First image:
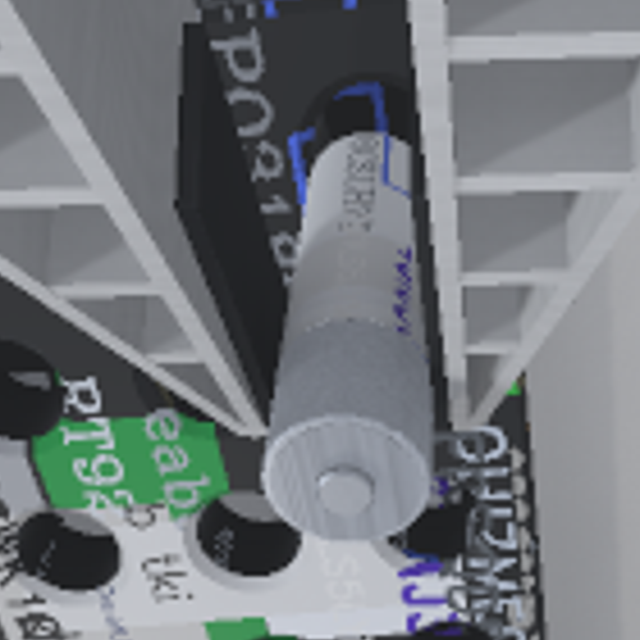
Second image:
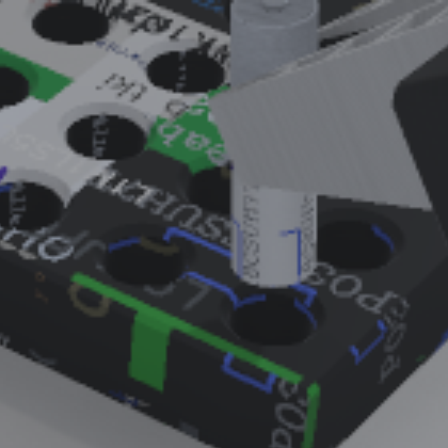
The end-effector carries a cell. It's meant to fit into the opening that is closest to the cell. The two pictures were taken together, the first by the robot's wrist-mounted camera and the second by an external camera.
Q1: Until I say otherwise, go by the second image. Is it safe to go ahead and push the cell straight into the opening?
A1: No. Swing the cell's rear end 6.0° right and 4.0° toward the camera, pivoting on its leading end. Move the cell 0.7 mm right. Then slide it straight in.
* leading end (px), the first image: (373, 193)
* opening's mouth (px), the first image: (376, 154)
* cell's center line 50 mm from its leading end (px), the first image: (346, 485)
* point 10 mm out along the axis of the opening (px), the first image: (372, 186)
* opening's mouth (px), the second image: (272, 312)
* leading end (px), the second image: (274, 266)
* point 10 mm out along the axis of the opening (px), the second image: (278, 266)
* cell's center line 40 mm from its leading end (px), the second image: (274, 59)
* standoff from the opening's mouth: 9.7 mm
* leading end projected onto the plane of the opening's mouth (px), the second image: (268, 310)
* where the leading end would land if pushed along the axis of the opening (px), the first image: (377, 162)
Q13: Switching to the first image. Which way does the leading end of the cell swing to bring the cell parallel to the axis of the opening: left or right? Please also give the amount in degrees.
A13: right, 1.4°
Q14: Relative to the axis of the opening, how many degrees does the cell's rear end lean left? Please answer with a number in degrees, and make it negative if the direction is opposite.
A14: -1.4
